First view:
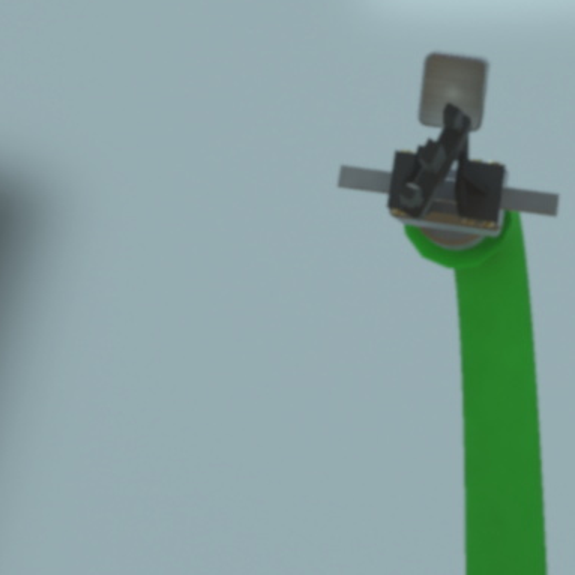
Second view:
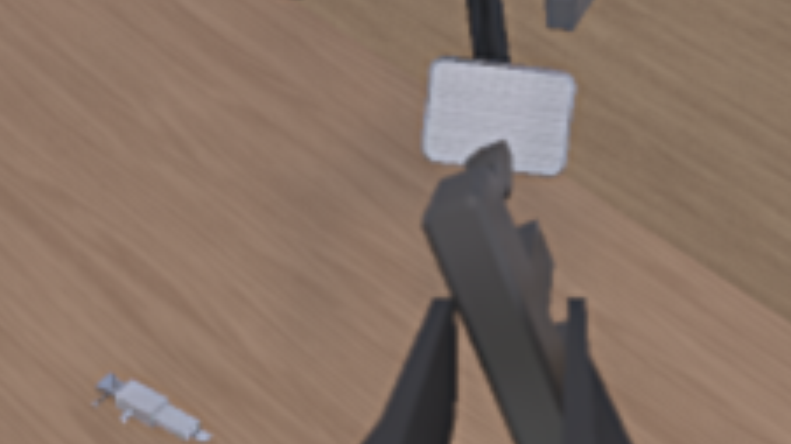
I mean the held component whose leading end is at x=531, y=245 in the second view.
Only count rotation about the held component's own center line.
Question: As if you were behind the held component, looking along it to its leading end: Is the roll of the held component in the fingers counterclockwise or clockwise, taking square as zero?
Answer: counterclockwise
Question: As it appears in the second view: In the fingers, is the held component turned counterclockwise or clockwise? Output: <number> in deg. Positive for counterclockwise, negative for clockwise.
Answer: 20
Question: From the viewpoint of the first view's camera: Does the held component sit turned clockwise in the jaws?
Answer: yes
